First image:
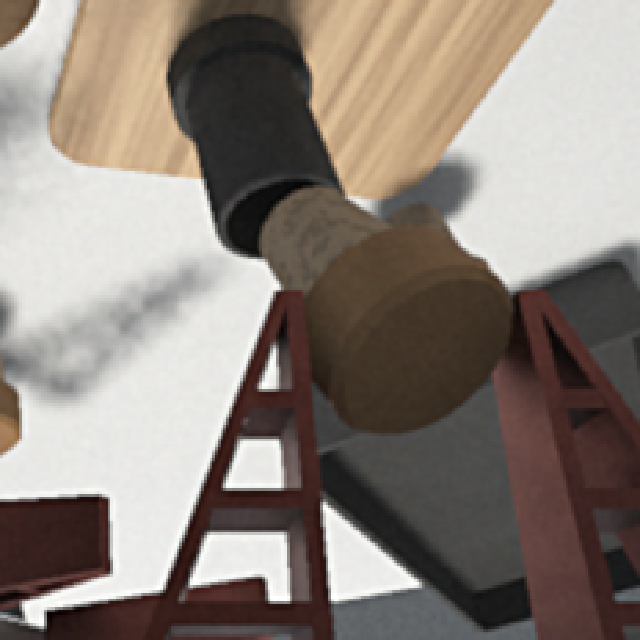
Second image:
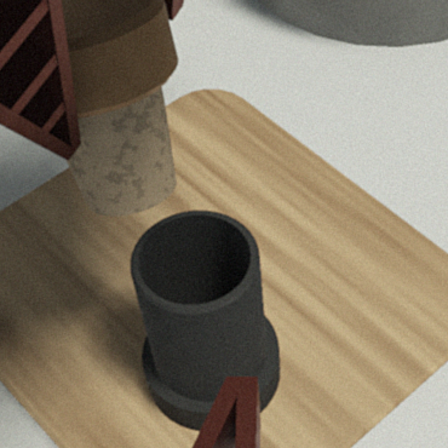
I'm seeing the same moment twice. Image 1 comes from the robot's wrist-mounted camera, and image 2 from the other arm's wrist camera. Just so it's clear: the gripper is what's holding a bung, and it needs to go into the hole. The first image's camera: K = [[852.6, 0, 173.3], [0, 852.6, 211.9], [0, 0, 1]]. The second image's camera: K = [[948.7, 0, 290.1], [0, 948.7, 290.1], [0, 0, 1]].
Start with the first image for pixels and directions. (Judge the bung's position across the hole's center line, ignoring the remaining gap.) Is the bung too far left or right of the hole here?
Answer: right

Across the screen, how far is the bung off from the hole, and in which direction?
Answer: 3 mm to the right

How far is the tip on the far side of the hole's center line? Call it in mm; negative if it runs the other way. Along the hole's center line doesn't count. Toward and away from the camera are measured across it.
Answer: -8

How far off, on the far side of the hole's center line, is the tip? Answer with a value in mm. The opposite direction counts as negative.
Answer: -8

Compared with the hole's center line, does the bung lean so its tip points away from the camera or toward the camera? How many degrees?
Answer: 12° away

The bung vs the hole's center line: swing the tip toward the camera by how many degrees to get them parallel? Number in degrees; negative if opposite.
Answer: 12

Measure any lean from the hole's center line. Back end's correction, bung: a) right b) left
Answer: b

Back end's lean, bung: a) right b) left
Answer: a

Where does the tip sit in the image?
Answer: (306, 232)

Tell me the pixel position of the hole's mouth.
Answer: (281, 219)

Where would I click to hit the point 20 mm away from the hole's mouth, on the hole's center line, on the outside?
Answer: (321, 342)

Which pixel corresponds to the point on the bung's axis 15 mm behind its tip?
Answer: (373, 301)

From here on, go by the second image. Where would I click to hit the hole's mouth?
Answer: (194, 258)

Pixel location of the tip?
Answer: (131, 191)

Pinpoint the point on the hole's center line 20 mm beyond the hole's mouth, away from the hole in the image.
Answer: (178, 161)

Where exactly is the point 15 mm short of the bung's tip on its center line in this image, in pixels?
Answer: (100, 89)

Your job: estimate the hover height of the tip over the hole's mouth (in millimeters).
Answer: 10

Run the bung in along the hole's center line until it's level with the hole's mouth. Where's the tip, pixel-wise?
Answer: (142, 236)

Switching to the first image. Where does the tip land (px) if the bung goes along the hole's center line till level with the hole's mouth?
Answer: (287, 174)
